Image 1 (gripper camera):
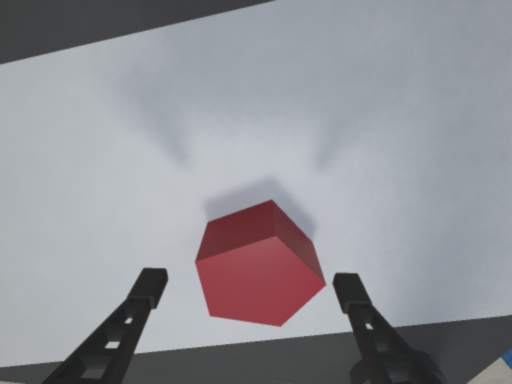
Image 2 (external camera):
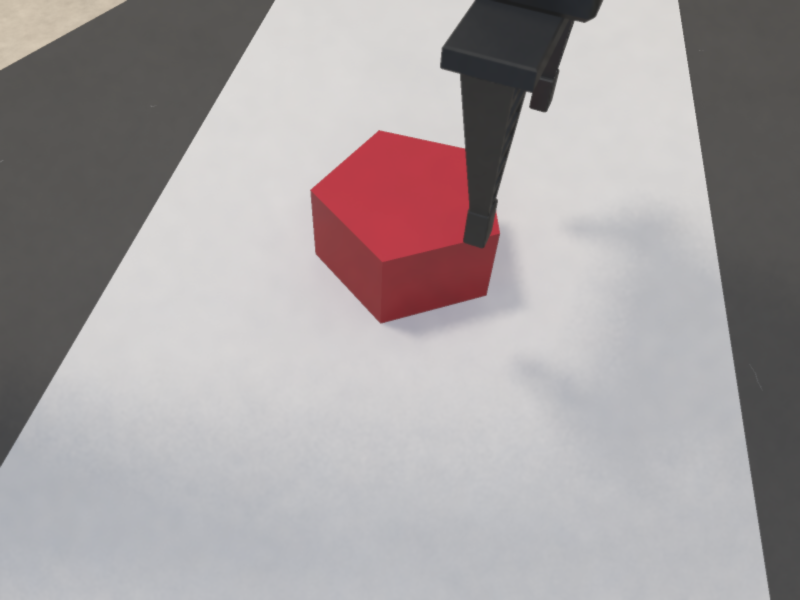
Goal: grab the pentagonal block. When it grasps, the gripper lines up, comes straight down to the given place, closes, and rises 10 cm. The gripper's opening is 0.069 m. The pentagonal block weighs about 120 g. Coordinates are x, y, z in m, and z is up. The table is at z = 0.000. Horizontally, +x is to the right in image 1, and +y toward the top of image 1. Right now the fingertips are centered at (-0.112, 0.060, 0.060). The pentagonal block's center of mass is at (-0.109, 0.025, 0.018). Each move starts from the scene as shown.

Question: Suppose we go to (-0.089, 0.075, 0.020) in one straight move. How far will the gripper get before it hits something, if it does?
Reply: All the way

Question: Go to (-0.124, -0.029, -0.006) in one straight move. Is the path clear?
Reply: No.

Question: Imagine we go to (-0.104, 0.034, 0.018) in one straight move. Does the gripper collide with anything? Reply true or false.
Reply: true

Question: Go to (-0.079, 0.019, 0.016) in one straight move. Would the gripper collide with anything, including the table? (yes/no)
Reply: yes
